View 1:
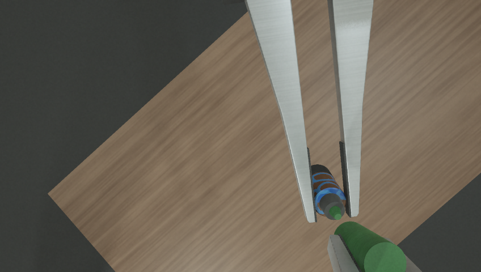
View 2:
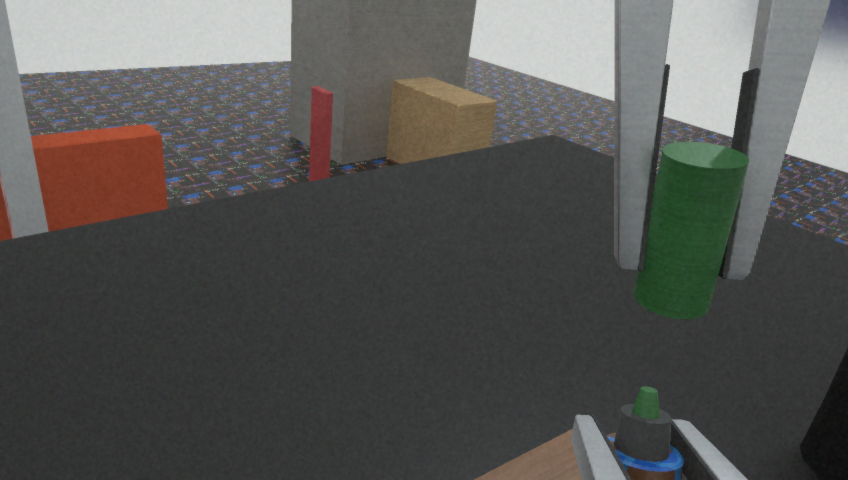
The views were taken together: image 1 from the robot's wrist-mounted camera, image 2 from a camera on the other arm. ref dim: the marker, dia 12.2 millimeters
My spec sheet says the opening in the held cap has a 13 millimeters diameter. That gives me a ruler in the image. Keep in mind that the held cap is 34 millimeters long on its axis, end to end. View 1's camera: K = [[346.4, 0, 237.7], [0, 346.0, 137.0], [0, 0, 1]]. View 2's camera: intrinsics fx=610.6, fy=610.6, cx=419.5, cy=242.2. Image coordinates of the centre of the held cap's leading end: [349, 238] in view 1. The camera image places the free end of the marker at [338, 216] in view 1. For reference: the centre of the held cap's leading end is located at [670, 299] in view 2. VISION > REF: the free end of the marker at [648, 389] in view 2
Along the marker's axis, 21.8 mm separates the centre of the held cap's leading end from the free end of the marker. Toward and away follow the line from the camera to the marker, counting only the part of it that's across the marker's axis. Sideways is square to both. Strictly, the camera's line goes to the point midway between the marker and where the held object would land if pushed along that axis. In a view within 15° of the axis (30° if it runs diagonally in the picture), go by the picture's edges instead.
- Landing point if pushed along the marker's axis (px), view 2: [658, 393]
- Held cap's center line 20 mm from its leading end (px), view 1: [368, 252]
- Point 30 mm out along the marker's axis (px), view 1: [358, 254]
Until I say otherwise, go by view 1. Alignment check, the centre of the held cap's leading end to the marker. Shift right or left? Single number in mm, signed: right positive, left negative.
0.1
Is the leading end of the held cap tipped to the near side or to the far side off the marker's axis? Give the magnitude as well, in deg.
Far side, 17°
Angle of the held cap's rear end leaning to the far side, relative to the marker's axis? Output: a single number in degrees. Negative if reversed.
-17
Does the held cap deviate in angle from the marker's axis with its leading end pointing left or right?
Left
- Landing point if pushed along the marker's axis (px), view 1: [335, 213]
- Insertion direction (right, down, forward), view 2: [-0.07, 0.99, 0.14]
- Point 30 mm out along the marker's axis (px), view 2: [665, 260]
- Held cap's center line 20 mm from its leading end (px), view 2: [689, 217]
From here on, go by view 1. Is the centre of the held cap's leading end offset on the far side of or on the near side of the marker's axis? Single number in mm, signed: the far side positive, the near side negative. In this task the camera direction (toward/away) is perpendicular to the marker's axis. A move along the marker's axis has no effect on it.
-2.7
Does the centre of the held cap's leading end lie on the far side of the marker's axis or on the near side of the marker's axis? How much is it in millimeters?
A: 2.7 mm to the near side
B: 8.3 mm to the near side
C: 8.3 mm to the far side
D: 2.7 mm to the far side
A
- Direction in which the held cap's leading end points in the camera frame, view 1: [-0.05, 0.02, 1.00]
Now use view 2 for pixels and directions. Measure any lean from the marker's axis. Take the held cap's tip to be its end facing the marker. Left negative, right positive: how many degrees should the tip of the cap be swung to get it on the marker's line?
5°
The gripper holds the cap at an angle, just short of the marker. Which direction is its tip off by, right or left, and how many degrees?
Left, 5 degrees
